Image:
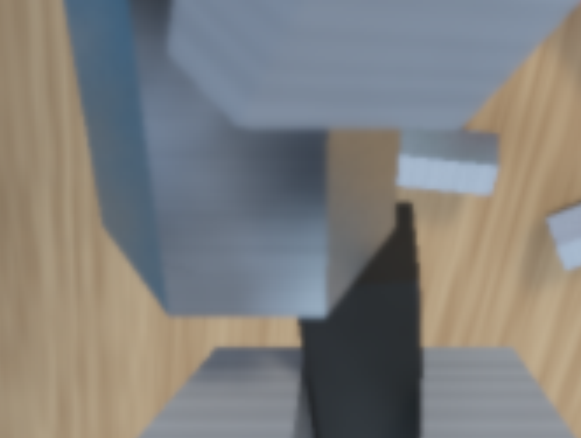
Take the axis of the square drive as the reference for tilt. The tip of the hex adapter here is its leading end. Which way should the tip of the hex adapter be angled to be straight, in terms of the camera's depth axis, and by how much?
Toward the camera, 2.2°
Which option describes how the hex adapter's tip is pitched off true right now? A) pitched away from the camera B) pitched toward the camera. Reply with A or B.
A
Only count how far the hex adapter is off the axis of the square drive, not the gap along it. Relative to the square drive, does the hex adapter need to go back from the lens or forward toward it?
Back from the lens, 2.6 mm.
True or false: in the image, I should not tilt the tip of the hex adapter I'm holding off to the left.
True
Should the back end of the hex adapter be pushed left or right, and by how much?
Left, 5.0°
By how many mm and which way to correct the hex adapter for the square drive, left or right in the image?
7.5 mm right
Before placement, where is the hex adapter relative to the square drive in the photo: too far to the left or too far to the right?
It's too far to the left.
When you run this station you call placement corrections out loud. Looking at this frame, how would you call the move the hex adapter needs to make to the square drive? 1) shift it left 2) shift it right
2
